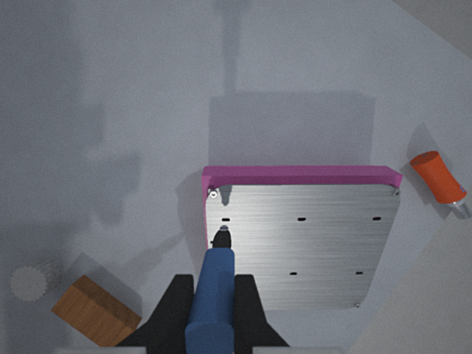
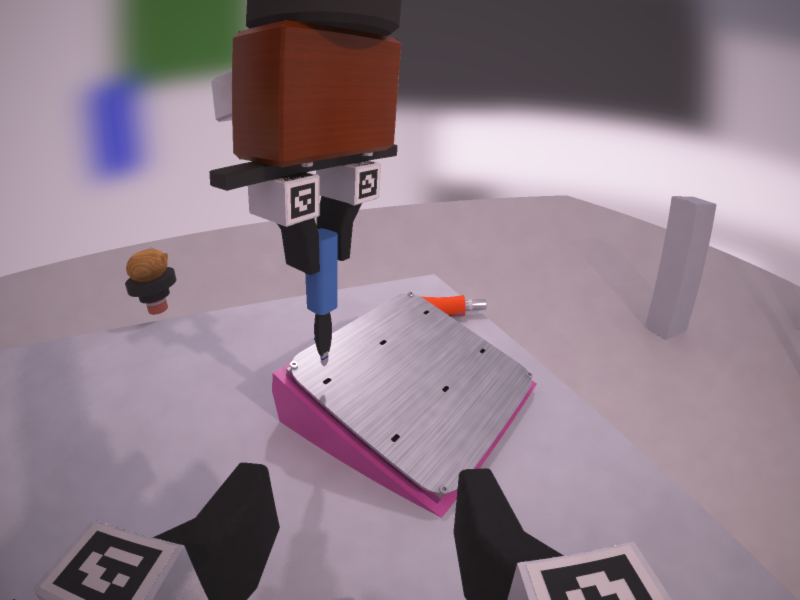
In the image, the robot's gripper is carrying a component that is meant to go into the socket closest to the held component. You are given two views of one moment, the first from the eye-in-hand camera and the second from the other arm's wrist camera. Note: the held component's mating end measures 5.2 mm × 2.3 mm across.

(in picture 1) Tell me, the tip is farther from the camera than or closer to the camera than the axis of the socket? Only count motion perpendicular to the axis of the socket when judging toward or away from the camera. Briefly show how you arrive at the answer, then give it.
Picture 1: tip at (224, 225), socket at (225, 219)
Picture 2: tip at (324, 365), socket at (327, 381)
Let g be the gap along the axis, d the offset away from picture 1's camera, and s the offset to the right in picture 1
s ≈ -0.7 mm
In picture 1 it looks 3.6 mm out along the axis: 0.58 g + 0.82 d = 3.6
In picture 2 it looks 8.0 mm out along the axis: 0.65 g - 0.49 d + 0.59 s = 8.0
Solving: g = 10.6 mm, d = -3.1 mm
=> closer

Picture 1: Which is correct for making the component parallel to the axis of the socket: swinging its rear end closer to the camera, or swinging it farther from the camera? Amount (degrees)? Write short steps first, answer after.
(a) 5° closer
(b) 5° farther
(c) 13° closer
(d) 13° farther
Tip at (224, 225)
50 mm back along its center line: (217, 281)
If it were straight, that would be at (219, 304)
The difference has a component of 20.0 px closer to the camera
At about 1.8 px/mm, that's 20.0 / 1.8 = 11.1 mm
Its rear end leans asin(11.1 / 50) = 13° that way, so its tip points farther from the camera
=> d

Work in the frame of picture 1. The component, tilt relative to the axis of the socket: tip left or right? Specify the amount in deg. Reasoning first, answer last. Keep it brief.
Tip at (224, 225)
50 mm back along its center line: (217, 281)
If it were straight, that would be at (219, 304)
The difference has a component of 3.6 px left
At about 2.61 px/mm, that's 3.6 / 2.61 = 1.4 mm
Its rear end leans asin(1.4 / 50) = 2° that way, so its tip points right
=> right, 2°
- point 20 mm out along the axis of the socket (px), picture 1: (224, 240)
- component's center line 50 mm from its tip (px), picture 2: (321, 282)
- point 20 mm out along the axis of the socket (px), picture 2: (332, 356)
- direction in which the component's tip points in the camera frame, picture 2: [-0.07, 0.86, 0.50]
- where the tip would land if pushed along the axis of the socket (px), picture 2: (322, 377)
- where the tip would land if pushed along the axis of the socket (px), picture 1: (225, 215)

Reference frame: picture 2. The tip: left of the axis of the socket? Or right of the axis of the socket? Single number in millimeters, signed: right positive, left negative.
-2.9

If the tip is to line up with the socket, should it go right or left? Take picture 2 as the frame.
right
